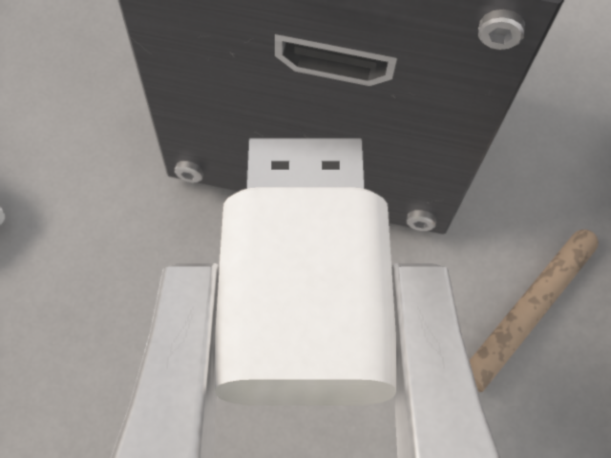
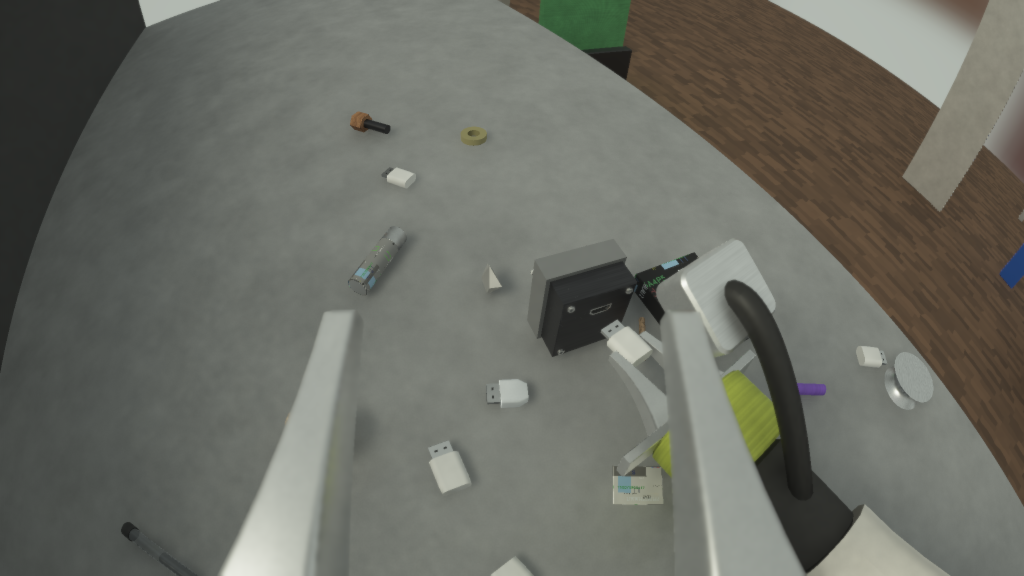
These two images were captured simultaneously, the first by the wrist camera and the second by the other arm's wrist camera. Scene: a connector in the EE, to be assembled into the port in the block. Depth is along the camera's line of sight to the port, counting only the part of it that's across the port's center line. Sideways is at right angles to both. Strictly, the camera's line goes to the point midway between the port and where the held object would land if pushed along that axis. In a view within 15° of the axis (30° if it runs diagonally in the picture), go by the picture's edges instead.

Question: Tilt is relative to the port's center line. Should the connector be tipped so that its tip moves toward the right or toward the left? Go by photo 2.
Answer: Its tip should move toward the right.
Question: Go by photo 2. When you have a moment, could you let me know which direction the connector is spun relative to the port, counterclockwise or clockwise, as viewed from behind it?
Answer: Counterclockwise
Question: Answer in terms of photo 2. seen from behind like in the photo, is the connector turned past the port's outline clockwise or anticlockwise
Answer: anticlockwise
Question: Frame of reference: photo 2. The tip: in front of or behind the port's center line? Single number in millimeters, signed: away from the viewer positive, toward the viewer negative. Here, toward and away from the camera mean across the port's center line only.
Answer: +0.6
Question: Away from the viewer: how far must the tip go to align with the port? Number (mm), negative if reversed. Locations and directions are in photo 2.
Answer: -0.6
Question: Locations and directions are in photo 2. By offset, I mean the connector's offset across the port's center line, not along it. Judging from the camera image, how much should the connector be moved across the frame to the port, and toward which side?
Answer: 1.4 mm toward the right
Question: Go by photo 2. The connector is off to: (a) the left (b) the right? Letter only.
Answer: a
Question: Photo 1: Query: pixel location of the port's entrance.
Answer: (333, 62)
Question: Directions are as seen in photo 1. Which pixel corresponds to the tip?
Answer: (305, 147)
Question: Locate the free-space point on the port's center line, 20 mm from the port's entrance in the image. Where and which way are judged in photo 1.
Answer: (301, 189)
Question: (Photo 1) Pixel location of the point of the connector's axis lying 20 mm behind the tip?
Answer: (305, 290)
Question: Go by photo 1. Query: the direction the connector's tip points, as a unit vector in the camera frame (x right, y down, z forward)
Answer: [0.00, -0.87, 0.49]
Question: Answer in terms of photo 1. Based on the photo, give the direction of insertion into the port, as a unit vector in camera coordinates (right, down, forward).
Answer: [0.21, -0.88, 0.43]
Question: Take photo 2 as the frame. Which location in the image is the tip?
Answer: (608, 326)
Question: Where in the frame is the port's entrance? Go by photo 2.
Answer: (600, 309)
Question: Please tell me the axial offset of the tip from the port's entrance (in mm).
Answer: 13.4
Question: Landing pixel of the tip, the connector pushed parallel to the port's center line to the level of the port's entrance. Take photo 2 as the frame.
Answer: (598, 311)
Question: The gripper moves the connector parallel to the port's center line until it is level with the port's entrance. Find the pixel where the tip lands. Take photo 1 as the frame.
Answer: (326, 66)
